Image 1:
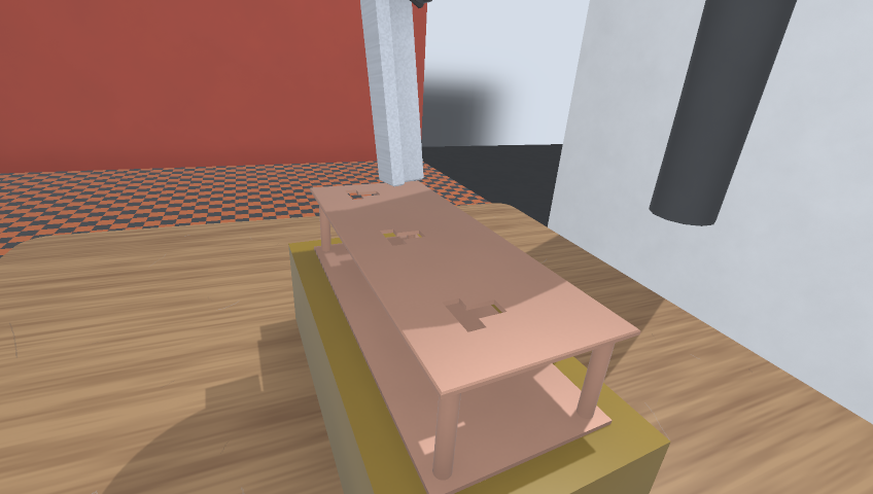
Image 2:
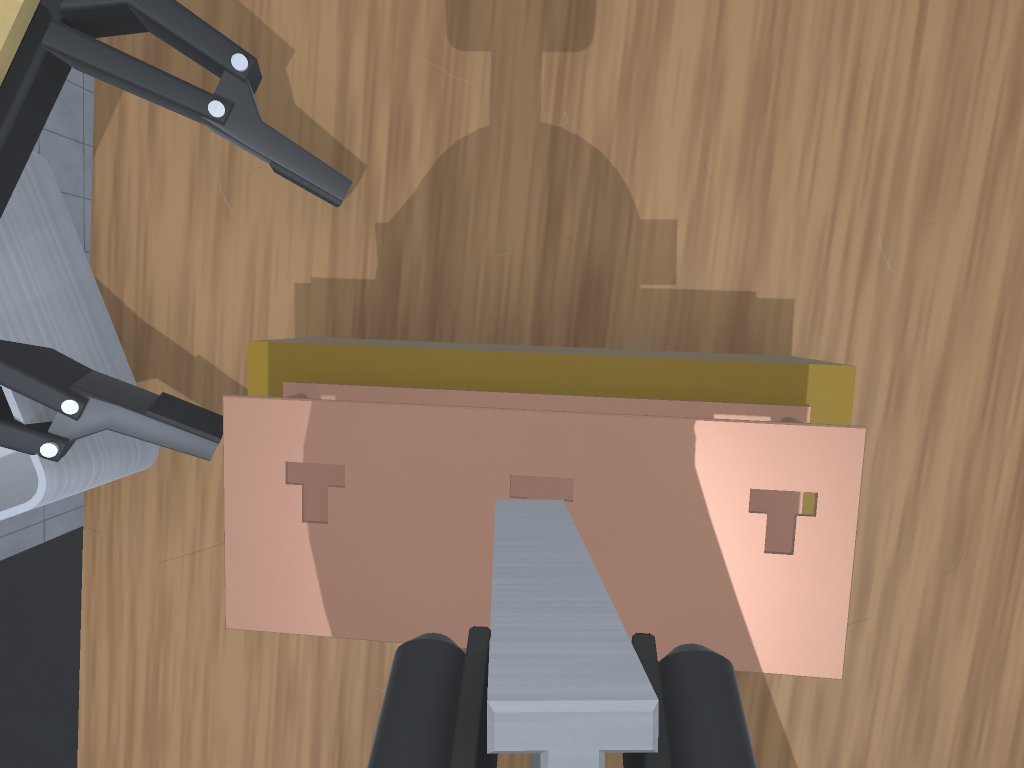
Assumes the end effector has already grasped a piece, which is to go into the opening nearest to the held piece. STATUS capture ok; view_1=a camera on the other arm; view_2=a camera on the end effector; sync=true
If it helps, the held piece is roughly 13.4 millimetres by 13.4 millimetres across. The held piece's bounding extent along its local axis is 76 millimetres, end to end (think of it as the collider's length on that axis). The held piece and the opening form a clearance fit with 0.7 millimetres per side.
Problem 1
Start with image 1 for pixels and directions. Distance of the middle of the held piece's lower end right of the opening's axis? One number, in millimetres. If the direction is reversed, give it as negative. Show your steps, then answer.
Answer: Tip at (403, 181), opening at (404, 235)
Gap along the axis ≈ 21.8 mm
Pushed straight in, it lands at (402, 237)
Its miss has a component of 2.3 px left
Scale that way ≈ 2.64 px/mm
Offset = 2.3 / 2.64 = 0.9 mm
So: -0.9

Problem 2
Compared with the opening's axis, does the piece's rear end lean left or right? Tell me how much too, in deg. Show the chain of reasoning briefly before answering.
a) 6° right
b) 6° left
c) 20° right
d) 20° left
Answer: Tip at (403, 181)
50 mm back along its center line: (390, 22)
If it were straight, that would be at (408, 21)
The difference has a component of 18.4 px left
At about 3.27 px/mm, that's 18.4 / 3.27 = 5.6 mm
Its rear end leans asin(5.6 / 50) = 6° that way, so its tip points right
So: b

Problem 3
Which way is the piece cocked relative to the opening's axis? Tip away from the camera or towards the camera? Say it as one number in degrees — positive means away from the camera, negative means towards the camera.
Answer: -4

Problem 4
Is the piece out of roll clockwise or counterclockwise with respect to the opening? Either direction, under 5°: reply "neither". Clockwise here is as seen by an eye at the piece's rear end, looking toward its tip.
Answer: neither

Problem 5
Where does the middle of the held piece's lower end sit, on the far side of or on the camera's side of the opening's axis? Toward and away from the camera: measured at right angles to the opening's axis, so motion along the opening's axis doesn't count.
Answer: Camera's side

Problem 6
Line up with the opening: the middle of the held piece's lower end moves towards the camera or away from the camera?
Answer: Away

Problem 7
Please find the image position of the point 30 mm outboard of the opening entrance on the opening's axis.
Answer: (406, 157)

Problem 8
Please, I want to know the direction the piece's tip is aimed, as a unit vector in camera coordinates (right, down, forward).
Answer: [0.05, 0.93, 0.35]

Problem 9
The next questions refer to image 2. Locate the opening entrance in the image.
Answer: (540, 507)

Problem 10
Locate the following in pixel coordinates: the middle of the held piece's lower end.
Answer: (529, 532)

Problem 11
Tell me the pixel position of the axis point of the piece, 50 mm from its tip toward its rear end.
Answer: (548, 643)

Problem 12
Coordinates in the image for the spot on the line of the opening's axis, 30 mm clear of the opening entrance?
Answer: (533, 555)

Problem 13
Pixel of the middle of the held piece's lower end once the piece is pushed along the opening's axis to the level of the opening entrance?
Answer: (534, 500)

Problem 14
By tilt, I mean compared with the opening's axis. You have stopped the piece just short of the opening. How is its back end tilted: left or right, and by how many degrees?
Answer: Right, 5°

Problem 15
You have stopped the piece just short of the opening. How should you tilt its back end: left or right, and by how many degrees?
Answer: Left, 5°

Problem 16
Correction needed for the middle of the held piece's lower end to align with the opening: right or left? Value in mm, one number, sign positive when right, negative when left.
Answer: 1.6

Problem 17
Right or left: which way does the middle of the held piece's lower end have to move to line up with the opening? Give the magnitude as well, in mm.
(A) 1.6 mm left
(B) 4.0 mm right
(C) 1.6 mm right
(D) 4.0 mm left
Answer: C
